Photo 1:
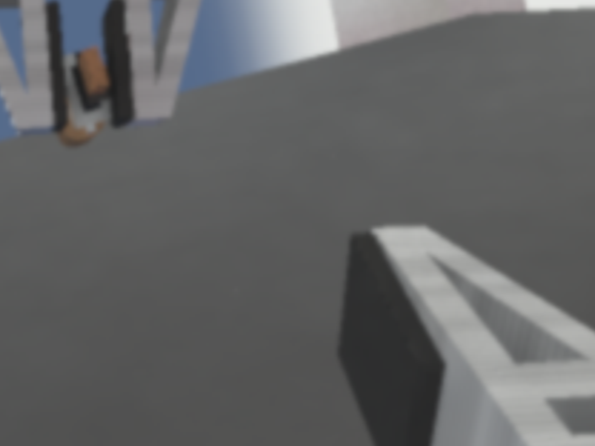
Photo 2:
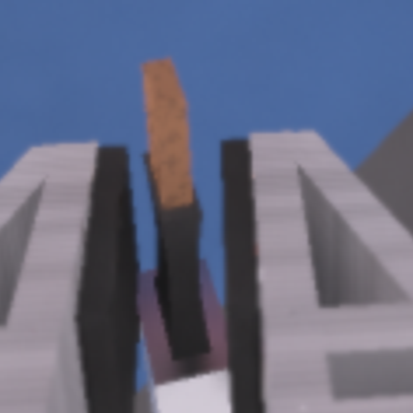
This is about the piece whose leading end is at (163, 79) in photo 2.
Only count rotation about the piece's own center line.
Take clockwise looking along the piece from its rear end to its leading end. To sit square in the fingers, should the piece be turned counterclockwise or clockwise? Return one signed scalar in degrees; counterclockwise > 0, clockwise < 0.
12.3

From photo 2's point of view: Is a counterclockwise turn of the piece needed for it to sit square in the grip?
No

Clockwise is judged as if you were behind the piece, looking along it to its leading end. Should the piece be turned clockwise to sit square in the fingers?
No

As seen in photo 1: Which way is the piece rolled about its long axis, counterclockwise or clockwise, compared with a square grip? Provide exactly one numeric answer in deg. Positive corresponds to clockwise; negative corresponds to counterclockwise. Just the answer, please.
-12.3

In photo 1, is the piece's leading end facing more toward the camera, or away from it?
Toward
